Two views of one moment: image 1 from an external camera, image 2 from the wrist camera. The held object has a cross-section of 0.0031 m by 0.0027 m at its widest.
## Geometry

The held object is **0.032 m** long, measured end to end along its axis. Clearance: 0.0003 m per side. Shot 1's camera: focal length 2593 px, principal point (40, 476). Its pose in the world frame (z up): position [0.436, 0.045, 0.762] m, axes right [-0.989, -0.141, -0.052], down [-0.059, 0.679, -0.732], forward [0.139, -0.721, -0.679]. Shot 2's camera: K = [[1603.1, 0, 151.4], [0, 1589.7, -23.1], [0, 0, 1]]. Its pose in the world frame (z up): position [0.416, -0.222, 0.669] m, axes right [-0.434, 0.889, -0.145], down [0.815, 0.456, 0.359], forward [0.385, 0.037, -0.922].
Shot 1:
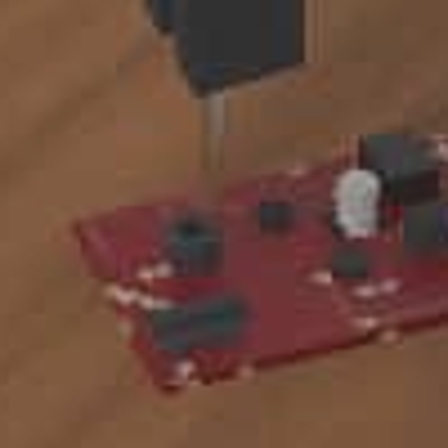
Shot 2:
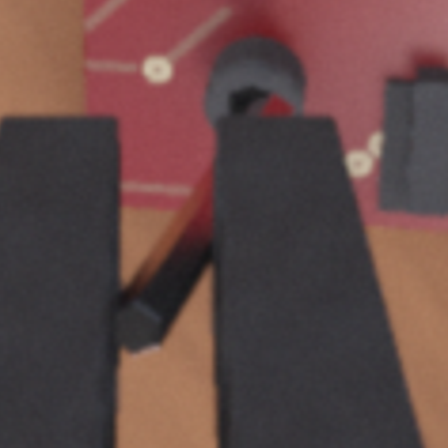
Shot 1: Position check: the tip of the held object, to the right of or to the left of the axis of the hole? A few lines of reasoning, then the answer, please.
Leading end at (209, 206), hole at (191, 228)
Gap along the axis ≈ 4.1 mm
Pushed straight in, it lands at (209, 233)
Its miss has a component of 18.0 px to the right
Scale that way ≈ 8.21 px/mm
Offset = 18.0 / 8.21 = 2.2 mm
So: right
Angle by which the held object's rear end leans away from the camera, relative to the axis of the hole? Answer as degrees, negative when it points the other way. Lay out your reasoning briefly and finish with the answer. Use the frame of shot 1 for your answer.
If it were straight, the held object would be seen about 53° from end-on
It's seen about 63° from end-on
Its rear end leans 63 - 53 = 10° further from the camera, so its leading end points nearer to the camera
So: +10
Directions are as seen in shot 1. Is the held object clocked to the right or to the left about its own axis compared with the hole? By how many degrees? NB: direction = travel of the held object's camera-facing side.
0 degrees
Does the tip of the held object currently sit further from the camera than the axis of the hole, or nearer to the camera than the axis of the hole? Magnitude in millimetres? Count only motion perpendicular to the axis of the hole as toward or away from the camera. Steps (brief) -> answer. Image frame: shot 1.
Shot 1: leading end at (209, 206), hole at (191, 228)
Shot 2: leading end at (273, 113), hole at (252, 108)
Let g be the gap along the axis, d the offset away from shot 1's camera, and s the offset to the right in shot 1
s ≈ 2.2 mm
In shot 1 it looks 2.6 mm out along the axis: 0.79 g + 0.61 d = 2.6
In shot 2 it looks 1.5 mm across the axis (right is positive): -0.98 d + 0.19 s = 1.5
Solving: g = 4.1 mm, d = -1.1 mm
So: nearer, 1.1 mm
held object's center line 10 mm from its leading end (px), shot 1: (213, 131)
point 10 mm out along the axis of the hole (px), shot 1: (190, 161)
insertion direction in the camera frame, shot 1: [0.05, 0.73, 0.68]
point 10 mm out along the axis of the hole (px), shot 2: (239, 175)
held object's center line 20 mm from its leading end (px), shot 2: (198, 230)
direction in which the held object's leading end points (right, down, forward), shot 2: [0.28, -0.25, 0.93]
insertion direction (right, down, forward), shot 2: [0.15, -0.36, 0.92]
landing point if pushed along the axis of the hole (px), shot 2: (278, 88)
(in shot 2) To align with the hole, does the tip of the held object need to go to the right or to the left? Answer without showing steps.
left
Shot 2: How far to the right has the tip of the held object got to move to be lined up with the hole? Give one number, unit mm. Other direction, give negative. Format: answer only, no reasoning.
-1.5
